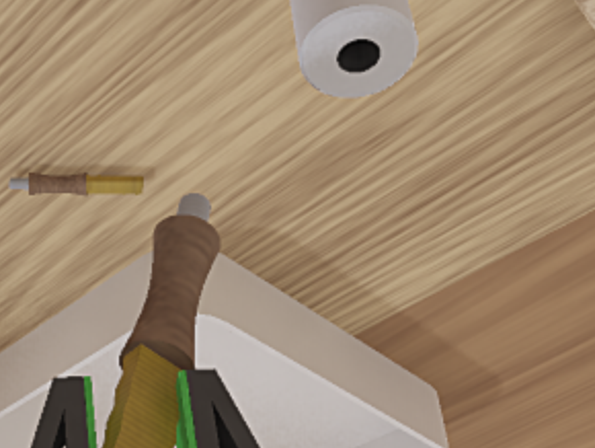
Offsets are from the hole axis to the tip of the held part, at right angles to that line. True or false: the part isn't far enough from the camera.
False
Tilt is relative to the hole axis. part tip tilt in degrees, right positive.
9
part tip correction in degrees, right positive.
-9
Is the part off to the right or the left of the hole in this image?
The left
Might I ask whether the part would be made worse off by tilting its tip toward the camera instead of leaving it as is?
No
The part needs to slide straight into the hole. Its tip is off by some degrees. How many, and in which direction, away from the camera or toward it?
9 degrees, away from the camera.
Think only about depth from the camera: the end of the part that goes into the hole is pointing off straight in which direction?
Away from the camera
